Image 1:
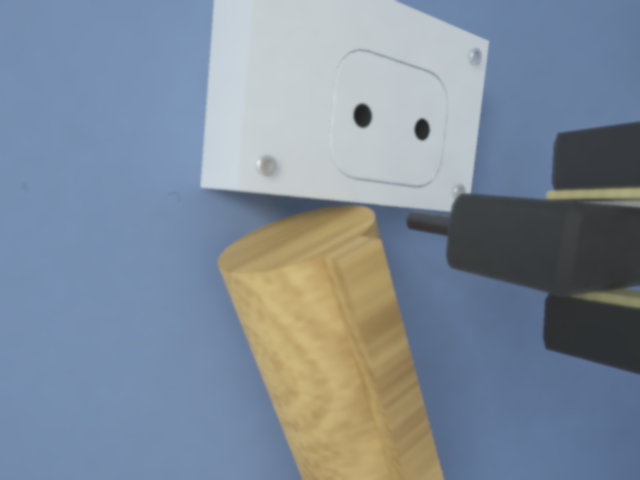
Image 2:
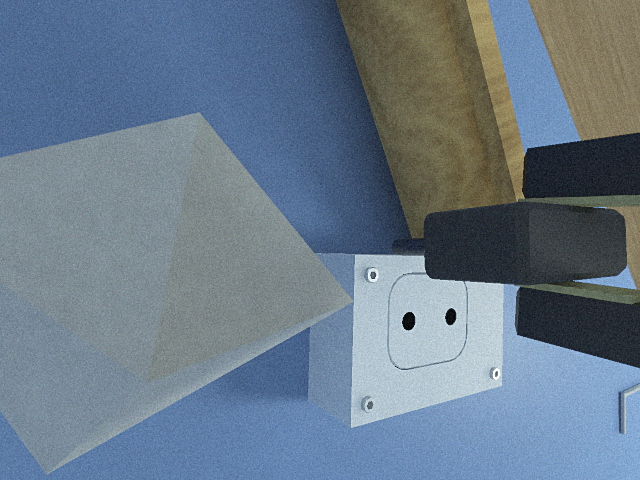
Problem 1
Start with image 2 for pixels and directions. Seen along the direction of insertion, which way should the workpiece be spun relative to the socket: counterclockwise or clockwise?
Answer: It should be spun clockwise.

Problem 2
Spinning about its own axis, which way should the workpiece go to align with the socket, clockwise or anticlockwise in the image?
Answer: It should go clockwise.

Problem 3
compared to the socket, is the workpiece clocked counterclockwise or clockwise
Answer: counterclockwise

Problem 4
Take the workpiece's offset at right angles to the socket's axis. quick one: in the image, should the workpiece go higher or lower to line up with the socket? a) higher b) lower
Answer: b

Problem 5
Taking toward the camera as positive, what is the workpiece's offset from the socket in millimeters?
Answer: 14.3 mm

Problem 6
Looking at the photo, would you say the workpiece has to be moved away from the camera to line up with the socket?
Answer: Yes

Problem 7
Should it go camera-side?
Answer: No.
